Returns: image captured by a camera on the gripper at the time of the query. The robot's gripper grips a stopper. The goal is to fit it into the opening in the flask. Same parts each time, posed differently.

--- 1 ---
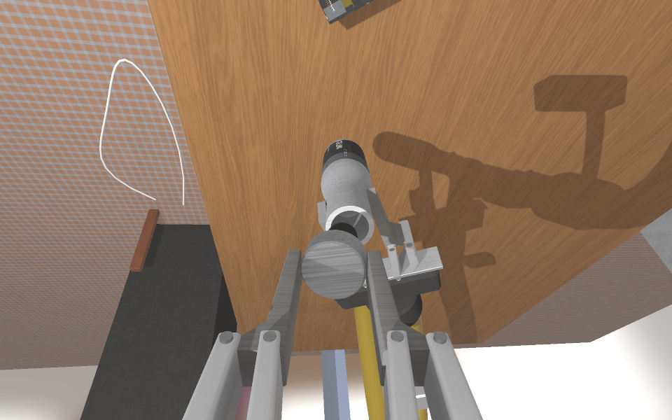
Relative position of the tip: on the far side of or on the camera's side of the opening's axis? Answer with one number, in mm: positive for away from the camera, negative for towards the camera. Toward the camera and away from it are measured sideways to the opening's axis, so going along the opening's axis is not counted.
-0.4
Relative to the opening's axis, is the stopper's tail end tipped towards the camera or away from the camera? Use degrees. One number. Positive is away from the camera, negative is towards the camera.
-4
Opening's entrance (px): (349, 227)

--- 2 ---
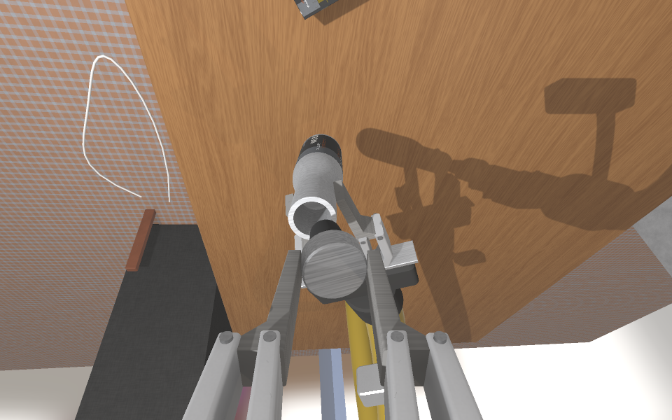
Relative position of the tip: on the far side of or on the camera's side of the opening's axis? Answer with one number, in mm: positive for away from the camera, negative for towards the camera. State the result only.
1.3
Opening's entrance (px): (312, 219)

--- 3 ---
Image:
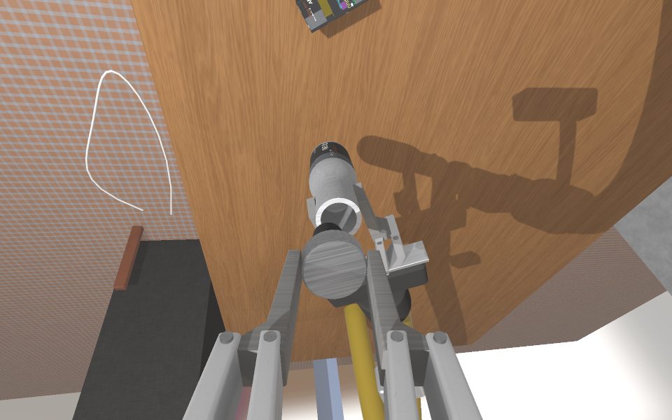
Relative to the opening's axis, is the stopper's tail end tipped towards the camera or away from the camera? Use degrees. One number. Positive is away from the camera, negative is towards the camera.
-2
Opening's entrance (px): (338, 219)

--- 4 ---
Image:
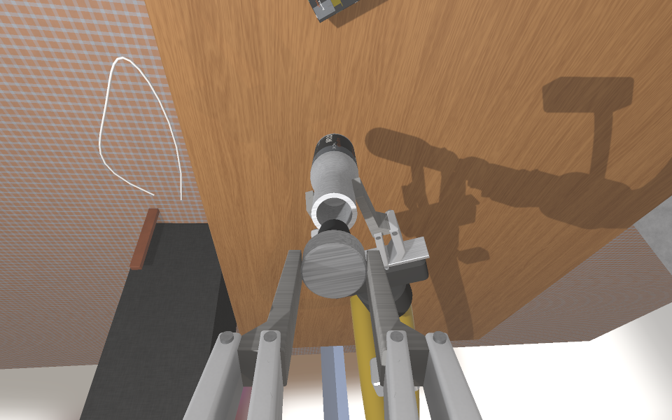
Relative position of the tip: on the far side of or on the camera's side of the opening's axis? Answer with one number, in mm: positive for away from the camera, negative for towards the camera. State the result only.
0.0
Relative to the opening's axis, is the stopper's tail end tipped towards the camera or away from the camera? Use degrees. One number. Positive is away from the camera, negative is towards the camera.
0
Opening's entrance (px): (334, 214)

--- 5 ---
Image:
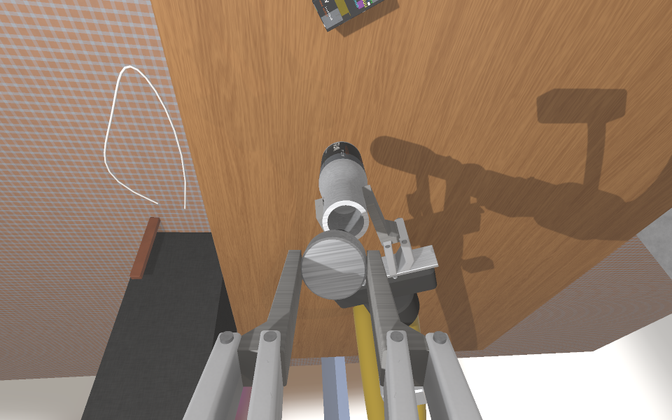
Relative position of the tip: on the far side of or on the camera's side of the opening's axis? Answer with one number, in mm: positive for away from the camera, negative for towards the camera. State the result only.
4.5
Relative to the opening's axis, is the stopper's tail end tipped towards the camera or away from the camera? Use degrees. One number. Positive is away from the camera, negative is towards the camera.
-11
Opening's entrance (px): (345, 222)

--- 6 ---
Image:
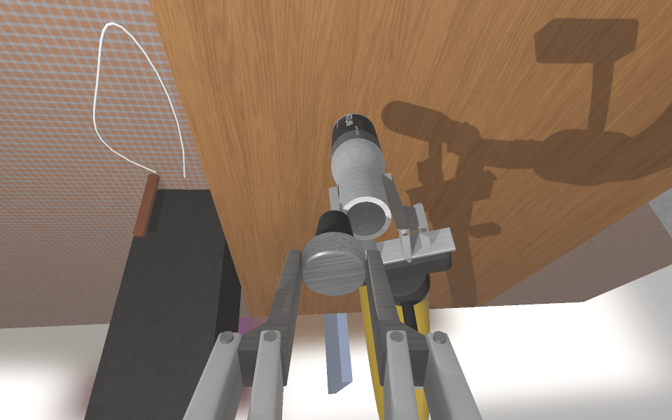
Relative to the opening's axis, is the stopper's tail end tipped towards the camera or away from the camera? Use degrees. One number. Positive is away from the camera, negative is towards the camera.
6
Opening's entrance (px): (365, 219)

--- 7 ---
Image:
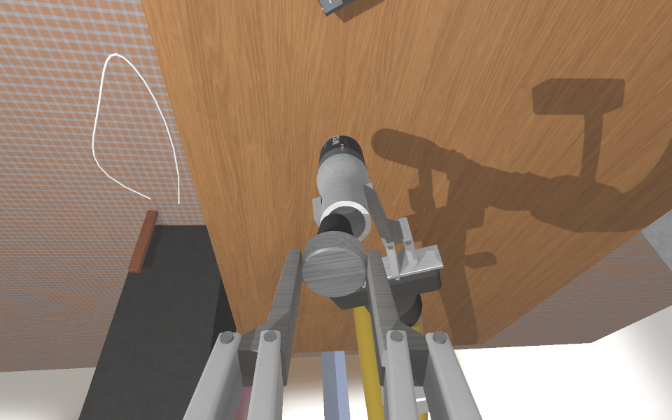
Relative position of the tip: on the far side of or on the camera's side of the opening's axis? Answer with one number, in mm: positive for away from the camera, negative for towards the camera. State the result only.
-0.3
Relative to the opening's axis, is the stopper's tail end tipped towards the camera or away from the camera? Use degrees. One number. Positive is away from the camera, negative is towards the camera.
8
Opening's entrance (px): (345, 224)

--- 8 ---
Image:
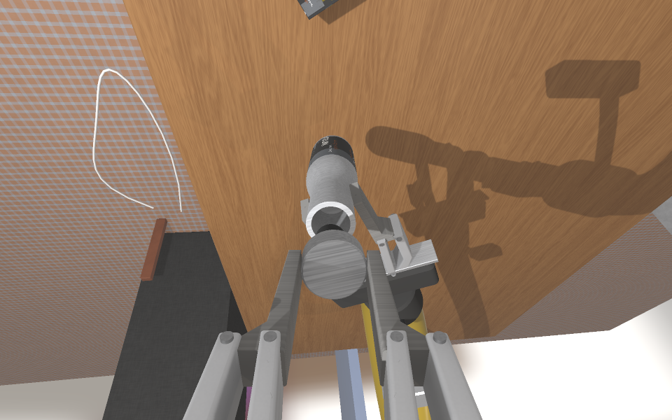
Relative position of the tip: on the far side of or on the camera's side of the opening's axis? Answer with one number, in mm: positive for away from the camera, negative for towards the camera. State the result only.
6.0
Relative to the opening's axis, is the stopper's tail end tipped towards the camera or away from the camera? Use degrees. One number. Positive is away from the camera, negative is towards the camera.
-6
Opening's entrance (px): (330, 224)
